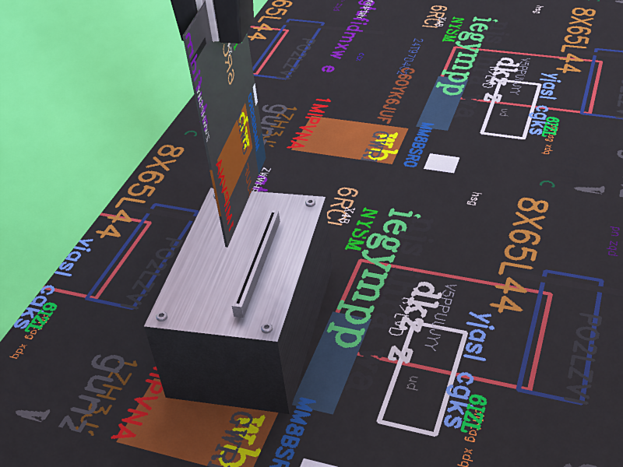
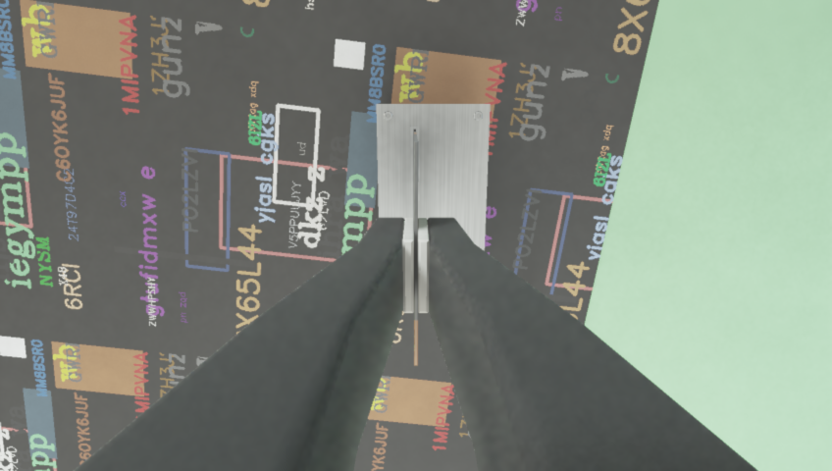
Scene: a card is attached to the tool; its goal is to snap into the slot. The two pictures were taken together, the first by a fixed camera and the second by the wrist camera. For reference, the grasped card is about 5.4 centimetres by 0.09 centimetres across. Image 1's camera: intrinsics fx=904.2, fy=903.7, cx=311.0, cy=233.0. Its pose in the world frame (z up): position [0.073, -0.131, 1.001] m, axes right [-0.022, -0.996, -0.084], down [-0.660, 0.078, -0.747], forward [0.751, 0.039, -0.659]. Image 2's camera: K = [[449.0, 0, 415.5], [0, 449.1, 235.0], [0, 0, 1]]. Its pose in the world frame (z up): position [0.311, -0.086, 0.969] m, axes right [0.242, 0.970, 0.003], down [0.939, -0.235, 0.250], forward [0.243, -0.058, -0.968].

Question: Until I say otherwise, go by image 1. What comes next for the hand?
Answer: It's lined up and straight, so slide it straight in.
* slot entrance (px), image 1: x=256, y=255
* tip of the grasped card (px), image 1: x=246, y=200
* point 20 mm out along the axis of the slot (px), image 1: x=249, y=217
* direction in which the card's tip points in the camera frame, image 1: [0.09, 0.75, 0.66]
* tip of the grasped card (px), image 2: x=414, y=197
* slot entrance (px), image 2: x=414, y=187
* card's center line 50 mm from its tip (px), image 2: x=415, y=225
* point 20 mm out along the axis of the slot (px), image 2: x=414, y=194
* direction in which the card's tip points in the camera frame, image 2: [-0.01, -0.25, 0.97]
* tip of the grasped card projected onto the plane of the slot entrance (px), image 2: x=414, y=187
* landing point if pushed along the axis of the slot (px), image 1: x=256, y=255
